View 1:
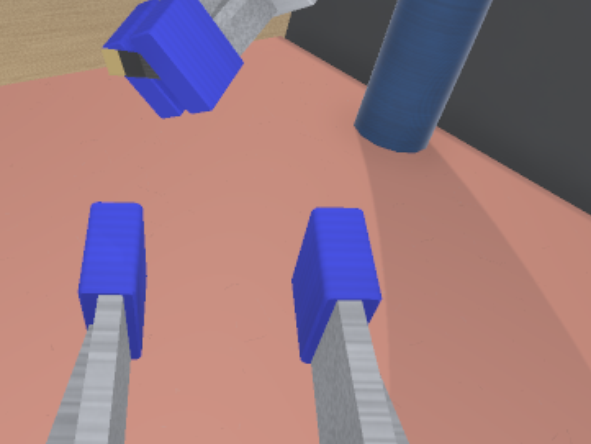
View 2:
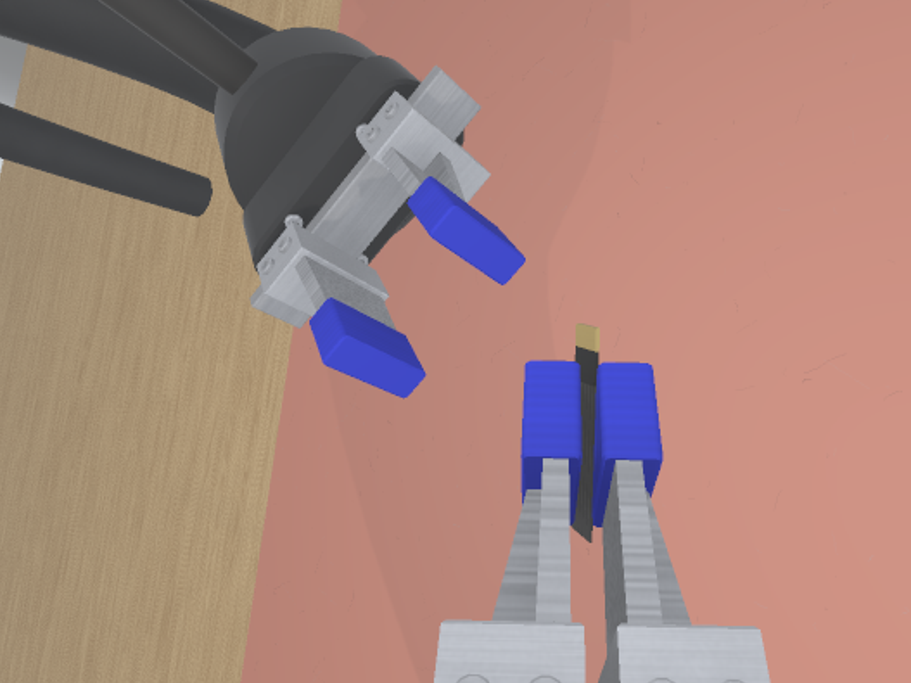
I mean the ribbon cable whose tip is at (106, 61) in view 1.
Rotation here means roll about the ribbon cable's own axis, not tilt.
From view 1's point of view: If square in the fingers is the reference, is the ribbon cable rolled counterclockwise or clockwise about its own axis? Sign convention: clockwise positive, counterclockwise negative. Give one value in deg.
-25
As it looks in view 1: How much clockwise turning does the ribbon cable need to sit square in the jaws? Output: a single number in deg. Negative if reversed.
25
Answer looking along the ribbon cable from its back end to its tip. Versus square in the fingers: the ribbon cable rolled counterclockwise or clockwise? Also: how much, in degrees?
25° clockwise
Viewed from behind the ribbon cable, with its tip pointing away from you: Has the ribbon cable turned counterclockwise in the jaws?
No
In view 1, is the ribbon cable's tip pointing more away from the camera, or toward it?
Toward
